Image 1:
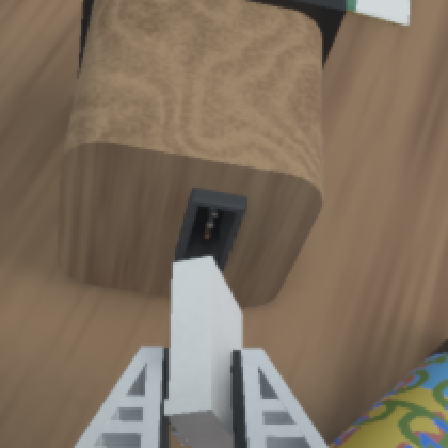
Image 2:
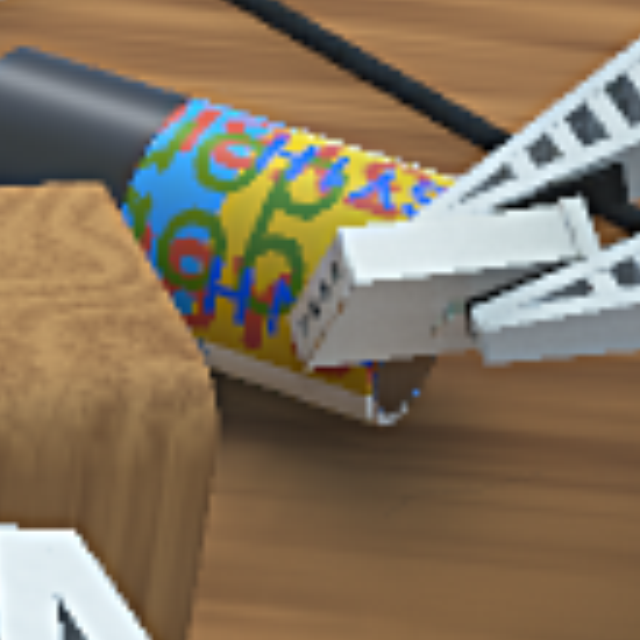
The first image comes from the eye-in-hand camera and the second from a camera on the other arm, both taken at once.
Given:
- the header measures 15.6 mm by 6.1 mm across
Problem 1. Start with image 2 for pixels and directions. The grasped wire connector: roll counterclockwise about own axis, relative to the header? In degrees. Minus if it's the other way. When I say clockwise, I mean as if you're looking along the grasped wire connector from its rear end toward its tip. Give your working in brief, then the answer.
Across its tip, its midline runs from (310, 273) to (328, 327)
Matched to the header, that would run from (307, 284) to (331, 316)
So it's rolled about 28° counterclockwise
=> 28
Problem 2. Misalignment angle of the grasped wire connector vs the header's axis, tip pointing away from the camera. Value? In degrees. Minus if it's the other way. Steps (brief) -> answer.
Tip at (319, 300)
10 mm back along its center line: (423, 288)
If it were straight, that would be at (426, 293)
The difference has a component of 1.9 px away from the camera
At about 4.5 px/mm, that's 1.9 / 4.5 = 0.4 mm
Its rear end leans asin(0.4 / 10) = 2° that way, so its tip points toward the camera
=> -2
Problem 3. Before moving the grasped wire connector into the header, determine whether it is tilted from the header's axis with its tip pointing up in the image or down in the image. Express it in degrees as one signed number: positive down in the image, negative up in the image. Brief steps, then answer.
Tip at (319, 300)
10 mm back along its center line: (423, 288)
If it were straight, that would be at (426, 293)
The difference has a component of 4.9 px up in the image
At about 11.27 px/mm, that's 4.9 / 11.27 = 0.4 mm
Its rear end leans asin(0.4 / 10) = 2° that way, so its tip points down in the image
=> 2
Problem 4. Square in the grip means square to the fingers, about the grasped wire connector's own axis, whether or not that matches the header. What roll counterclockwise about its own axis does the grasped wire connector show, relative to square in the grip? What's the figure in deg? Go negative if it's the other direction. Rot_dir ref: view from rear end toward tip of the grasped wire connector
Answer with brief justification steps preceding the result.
Across its tip, its midline runs from (310, 273) to (328, 327)
Square in the fingers, that would run from (308, 280) to (331, 319)
So it's rolled about 20° counterclockwise
=> 20
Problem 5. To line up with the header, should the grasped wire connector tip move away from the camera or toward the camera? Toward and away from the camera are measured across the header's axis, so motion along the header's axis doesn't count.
Away
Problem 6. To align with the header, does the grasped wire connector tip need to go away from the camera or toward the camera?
Away
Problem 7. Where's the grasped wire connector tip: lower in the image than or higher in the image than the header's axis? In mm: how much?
Higher, 7.2 mm
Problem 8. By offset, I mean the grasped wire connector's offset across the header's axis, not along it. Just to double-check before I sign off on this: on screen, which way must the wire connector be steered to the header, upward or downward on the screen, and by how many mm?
Downward, 7.2 mm
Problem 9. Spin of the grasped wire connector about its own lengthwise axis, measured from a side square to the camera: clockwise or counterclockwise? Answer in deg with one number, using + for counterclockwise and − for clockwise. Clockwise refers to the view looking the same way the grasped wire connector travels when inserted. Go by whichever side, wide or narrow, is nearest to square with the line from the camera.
-28
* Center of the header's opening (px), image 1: (208, 238)
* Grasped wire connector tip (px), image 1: (208, 287)
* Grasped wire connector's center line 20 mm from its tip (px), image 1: (208, 416)
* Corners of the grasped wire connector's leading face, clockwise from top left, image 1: (172, 261), (211, 254), (241, 310), (206, 316)
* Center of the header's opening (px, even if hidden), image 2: (141, 393)
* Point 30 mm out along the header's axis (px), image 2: (457, 371)
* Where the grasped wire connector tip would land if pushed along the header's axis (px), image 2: (155, 310)
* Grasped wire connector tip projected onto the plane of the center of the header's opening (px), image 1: (215, 203)
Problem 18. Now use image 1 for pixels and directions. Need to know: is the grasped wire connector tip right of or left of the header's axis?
Right
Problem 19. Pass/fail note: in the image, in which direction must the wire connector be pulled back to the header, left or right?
Left
